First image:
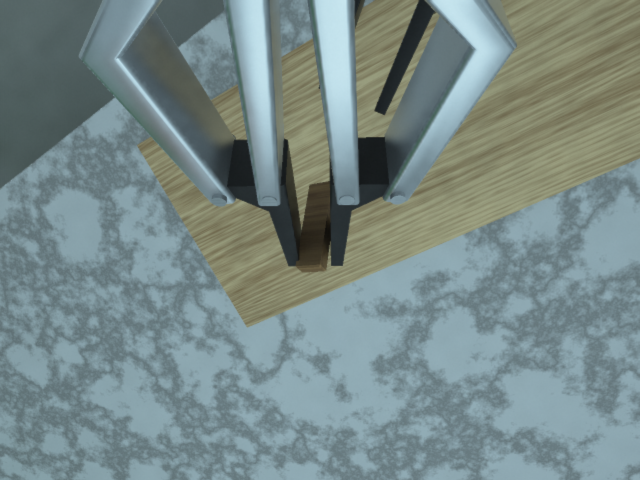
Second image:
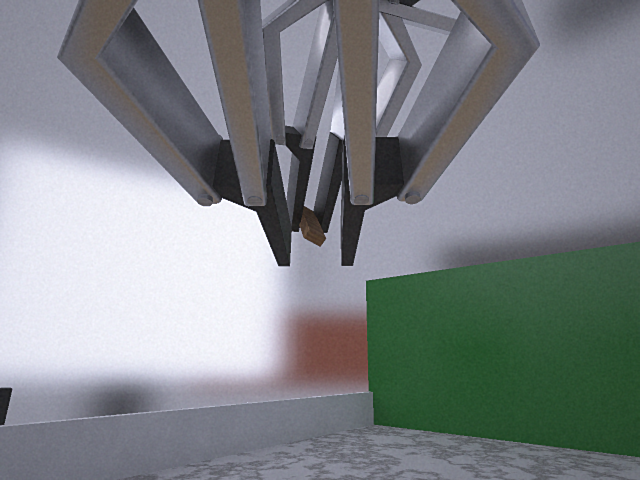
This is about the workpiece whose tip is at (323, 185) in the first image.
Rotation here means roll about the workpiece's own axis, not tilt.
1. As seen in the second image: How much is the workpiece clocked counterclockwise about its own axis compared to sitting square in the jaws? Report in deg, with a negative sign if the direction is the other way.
-24.1
